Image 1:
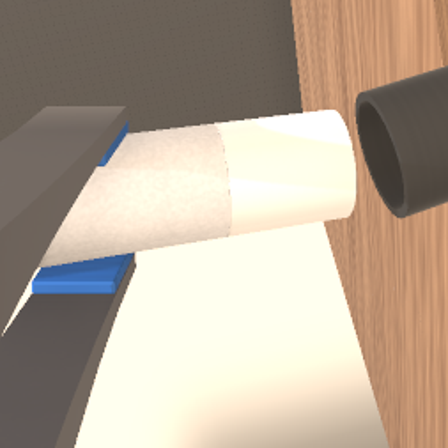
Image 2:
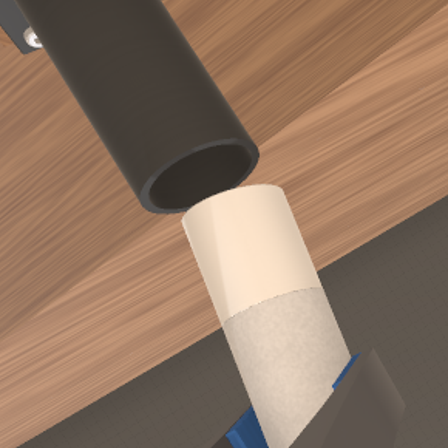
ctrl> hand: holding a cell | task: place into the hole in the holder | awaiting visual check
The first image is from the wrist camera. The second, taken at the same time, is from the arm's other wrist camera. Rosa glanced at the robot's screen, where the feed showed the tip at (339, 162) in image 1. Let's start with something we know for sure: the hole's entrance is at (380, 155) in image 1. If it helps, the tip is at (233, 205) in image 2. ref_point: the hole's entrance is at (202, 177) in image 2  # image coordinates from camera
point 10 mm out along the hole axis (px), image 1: (332, 171)
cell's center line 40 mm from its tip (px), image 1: (129, 192)
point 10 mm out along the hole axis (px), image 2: (226, 216)
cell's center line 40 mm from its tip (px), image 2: (303, 381)
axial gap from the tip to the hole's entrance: 7 mm
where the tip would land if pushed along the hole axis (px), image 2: (215, 178)
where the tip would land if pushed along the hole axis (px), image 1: (373, 151)
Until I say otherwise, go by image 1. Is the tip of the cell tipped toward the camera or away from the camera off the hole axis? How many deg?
away, 5 degrees
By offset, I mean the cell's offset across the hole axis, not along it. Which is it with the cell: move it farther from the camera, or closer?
Move it closer to the camera, 4 mm.
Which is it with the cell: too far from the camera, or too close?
Too far from the camera, 4 mm.
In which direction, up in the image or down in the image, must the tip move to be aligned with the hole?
down
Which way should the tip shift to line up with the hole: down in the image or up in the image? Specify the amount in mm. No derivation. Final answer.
down, 1 mm
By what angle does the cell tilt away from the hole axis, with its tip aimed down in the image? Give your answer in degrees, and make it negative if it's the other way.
+10
